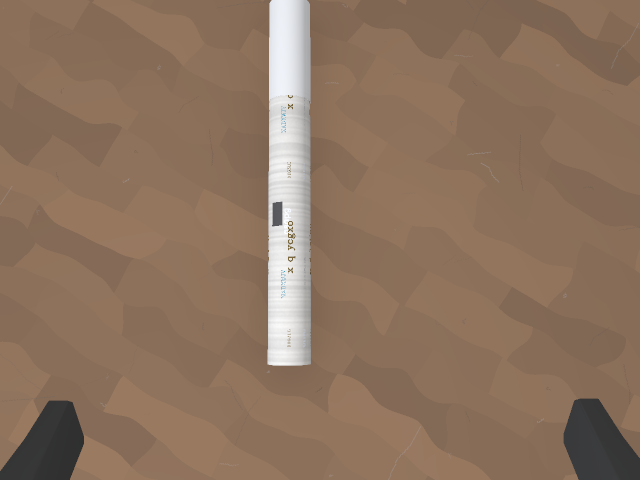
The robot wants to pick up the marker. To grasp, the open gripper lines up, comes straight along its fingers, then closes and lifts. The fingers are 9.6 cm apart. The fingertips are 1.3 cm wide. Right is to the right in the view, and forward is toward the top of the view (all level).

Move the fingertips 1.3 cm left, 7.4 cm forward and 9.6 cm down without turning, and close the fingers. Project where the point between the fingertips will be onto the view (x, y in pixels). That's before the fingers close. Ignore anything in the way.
(289, 170)

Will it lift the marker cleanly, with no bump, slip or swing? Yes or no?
No
